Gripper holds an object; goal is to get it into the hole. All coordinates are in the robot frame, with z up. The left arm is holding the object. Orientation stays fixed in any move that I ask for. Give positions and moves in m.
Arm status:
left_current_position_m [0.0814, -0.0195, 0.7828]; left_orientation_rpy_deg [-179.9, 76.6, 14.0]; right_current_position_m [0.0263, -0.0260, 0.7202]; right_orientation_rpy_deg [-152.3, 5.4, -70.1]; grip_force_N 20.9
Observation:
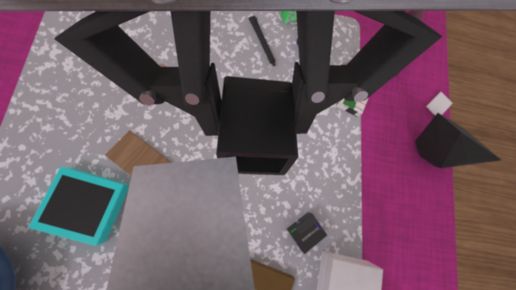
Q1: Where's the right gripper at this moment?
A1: [0.0263, -0.0260, 0.7202]
